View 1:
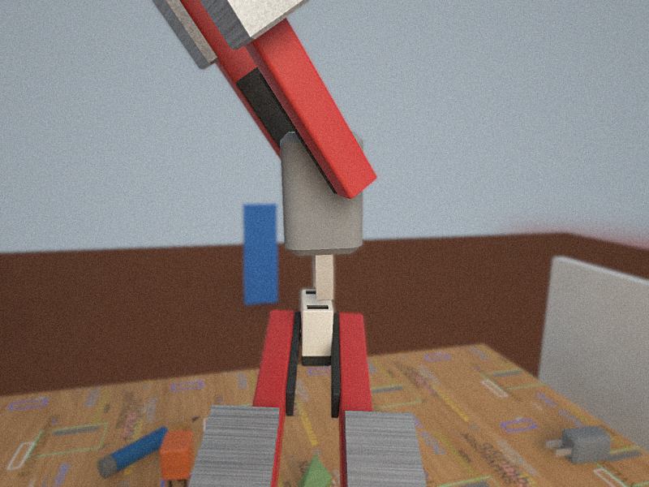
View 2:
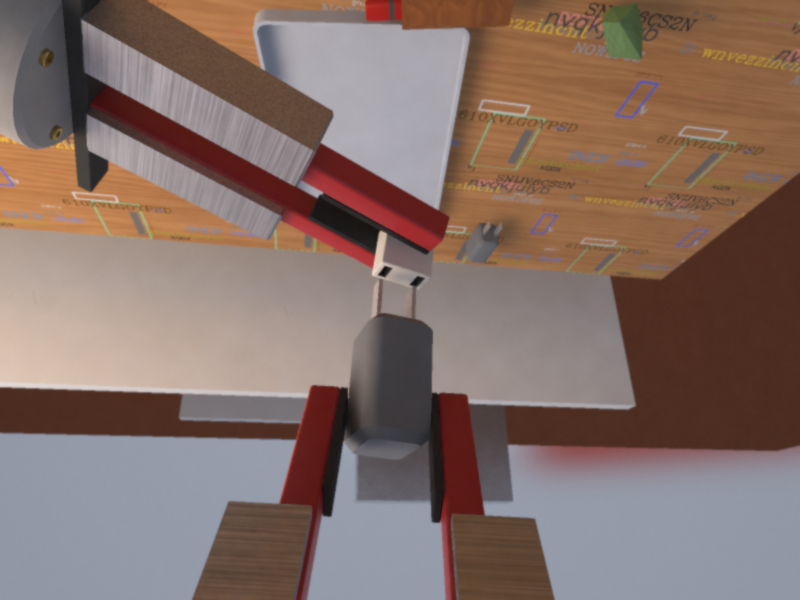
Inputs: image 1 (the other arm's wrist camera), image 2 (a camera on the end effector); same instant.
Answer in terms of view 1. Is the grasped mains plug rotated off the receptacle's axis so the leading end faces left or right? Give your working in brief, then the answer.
Leading end at (323, 293)
30 mm back along its center line: (321, 216)
If it were straight, that would be at (325, 217)
The difference has a component of 4.0 px left
At about 2.77 px/mm, that's 4.0 / 2.77 = 1.4 mm
Its rear end leans asin(1.4 / 30) = 3° that way, so its leading end points right
=> Right
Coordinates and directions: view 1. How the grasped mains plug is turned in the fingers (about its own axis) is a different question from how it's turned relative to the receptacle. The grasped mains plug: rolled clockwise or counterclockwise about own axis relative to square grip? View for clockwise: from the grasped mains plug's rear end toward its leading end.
Clockwise
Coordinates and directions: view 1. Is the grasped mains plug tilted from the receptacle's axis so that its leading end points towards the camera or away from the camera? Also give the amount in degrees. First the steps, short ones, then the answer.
Leading end at (323, 293)
30 mm back along its center line: (321, 216)
If it were straight, that would be at (325, 217)
The difference has a component of 1.3 px away from the camera
At about 0.75 px/mm, that's 1.3 / 0.75 = 1.7 mm
Its rear end leans asin(1.7 / 30) = 3° that way, so its leading end points towards the camera
=> 3° towards
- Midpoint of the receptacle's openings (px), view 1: (316, 299)
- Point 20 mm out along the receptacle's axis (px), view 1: (318, 250)
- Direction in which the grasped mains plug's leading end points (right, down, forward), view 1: [0.02, 0.96, 0.28]
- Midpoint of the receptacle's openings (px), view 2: (401, 276)
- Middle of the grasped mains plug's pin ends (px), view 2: (395, 285)
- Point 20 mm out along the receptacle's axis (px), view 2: (394, 325)
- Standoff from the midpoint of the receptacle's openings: 3.1 mm
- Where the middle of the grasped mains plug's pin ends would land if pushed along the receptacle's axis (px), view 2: (396, 278)
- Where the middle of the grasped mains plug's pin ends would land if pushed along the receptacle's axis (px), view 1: (322, 300)
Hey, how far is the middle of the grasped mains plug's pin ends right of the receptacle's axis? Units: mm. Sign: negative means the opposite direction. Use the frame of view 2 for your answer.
-1.7
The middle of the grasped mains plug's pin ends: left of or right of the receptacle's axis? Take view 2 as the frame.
Left
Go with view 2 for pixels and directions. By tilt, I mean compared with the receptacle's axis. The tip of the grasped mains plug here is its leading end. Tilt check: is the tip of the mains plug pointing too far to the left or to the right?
left
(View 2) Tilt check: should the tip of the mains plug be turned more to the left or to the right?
right
